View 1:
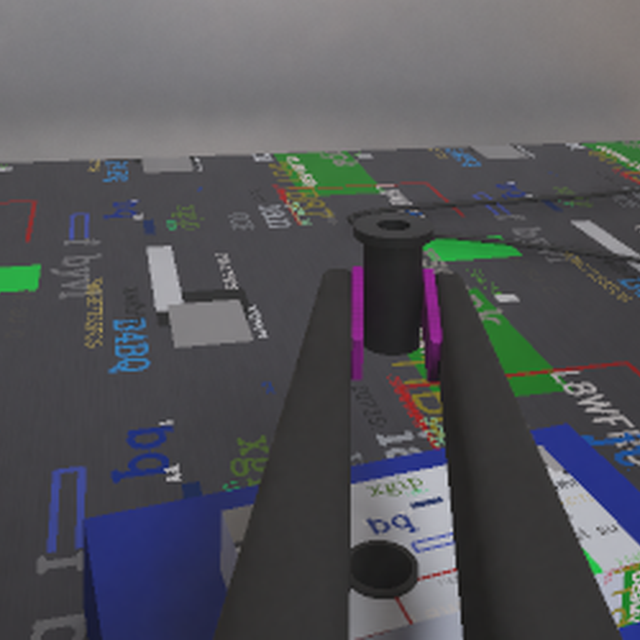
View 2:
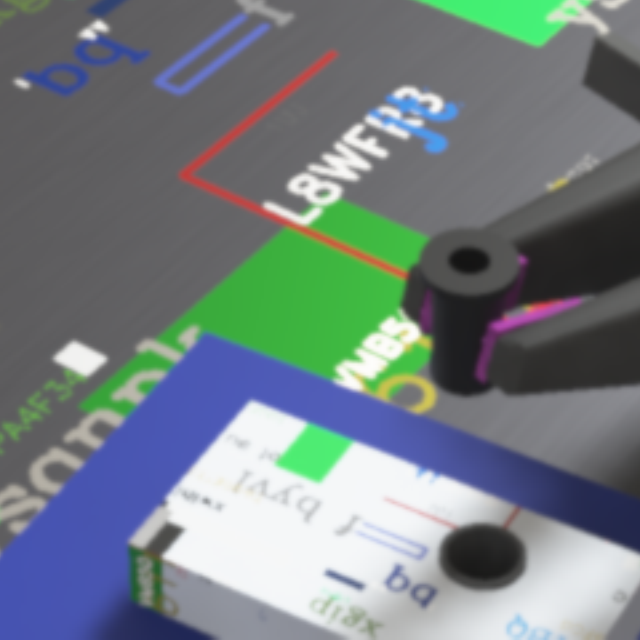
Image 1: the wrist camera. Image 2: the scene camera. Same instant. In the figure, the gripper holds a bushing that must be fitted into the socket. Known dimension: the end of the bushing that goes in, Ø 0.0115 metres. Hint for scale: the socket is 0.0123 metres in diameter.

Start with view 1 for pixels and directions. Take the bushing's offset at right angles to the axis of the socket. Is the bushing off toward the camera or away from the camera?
away from the camera
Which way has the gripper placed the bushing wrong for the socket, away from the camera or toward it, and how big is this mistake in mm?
Away from the camera, 5.5 mm.
